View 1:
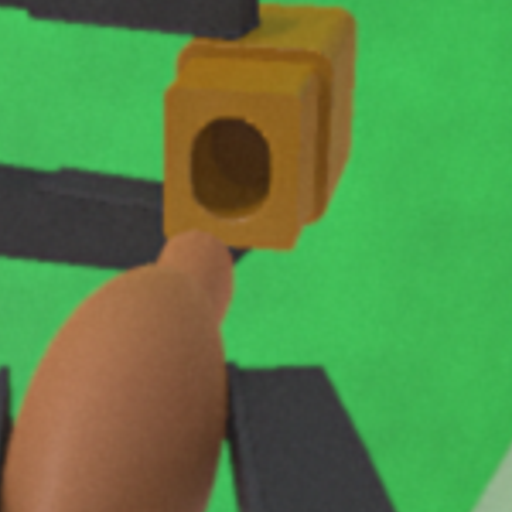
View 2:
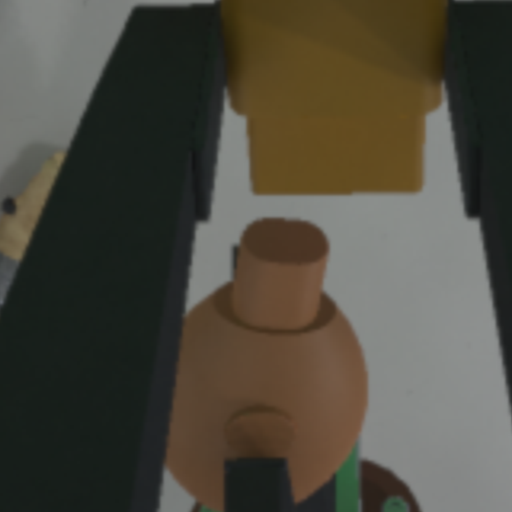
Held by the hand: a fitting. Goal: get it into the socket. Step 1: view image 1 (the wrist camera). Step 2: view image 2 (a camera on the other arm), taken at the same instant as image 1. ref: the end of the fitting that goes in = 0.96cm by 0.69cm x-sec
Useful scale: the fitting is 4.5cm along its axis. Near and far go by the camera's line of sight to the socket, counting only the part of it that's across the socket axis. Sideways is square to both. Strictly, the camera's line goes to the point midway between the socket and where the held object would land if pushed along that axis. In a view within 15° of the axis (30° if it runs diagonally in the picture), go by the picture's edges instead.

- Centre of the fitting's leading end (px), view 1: x=198, y=272
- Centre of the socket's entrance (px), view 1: x=230, y=170
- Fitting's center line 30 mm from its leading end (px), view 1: x=111, y=468
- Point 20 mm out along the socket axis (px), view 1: x=184, y=243
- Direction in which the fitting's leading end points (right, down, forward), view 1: [0.28, -0.58, 0.76]
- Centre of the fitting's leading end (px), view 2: x=285, y=240
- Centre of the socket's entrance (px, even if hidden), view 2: x=336, y=144
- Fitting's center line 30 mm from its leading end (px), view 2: x=255, y=415
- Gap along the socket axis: 13.6 mm
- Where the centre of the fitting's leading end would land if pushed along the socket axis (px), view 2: x=281, y=146
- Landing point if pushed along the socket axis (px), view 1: x=228, y=220

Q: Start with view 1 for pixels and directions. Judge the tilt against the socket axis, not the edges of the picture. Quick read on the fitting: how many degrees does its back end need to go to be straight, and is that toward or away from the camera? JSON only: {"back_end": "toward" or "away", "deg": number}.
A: {"back_end": "toward", "deg": 8}

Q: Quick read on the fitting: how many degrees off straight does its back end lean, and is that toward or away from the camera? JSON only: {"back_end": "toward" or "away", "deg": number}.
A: {"back_end": "away", "deg": 8}

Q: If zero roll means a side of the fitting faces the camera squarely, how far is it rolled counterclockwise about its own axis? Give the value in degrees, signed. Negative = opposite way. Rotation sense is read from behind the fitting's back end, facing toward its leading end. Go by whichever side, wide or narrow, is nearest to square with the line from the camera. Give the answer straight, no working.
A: 21

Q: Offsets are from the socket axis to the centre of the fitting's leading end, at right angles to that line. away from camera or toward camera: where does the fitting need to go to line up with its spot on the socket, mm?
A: toward camera, 4.9 mm

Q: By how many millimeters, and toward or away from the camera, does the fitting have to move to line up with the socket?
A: 4.9 mm toward the camera.
